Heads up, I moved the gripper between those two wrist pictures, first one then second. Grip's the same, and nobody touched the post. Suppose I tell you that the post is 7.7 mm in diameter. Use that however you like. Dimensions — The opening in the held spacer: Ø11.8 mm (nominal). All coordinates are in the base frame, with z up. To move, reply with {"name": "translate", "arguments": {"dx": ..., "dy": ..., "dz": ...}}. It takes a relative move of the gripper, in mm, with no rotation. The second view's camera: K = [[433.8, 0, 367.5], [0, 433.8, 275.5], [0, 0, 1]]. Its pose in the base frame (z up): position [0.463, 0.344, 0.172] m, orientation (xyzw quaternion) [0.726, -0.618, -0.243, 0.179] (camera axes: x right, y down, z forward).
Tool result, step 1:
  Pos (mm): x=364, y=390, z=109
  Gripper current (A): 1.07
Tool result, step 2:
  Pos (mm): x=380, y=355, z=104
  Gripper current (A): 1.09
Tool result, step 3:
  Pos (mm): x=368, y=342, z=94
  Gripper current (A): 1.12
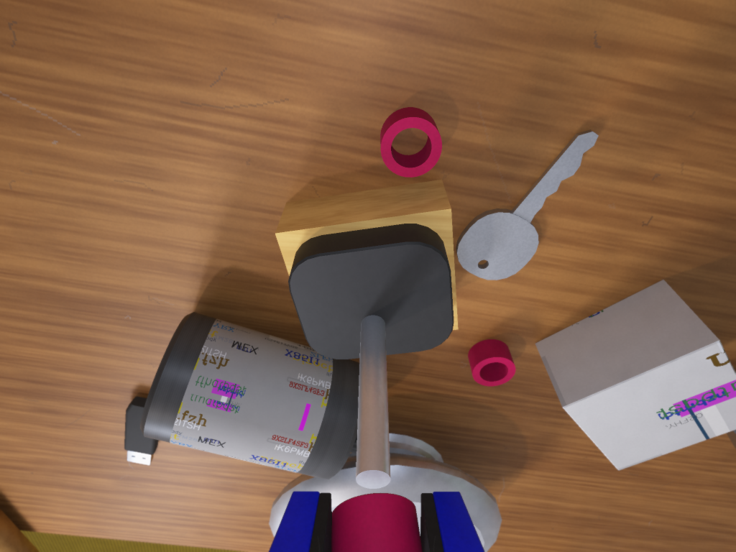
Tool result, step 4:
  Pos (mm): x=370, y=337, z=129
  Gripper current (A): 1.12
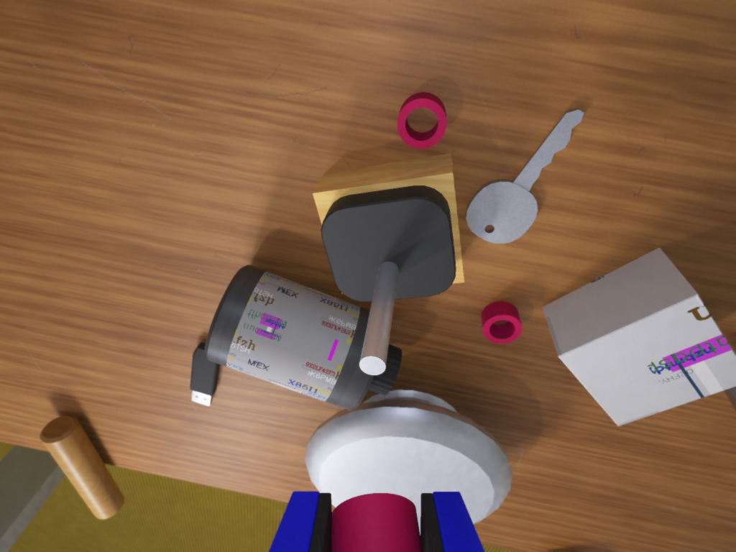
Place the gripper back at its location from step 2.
{"name": "translate", "arguments": {"dx": 10, "dy": 18, "dz": -25}}

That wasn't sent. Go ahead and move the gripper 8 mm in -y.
{"name": "translate", "arguments": {"dx": 0, "dy": -8, "dz": 0}}

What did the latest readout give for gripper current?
1.12 A
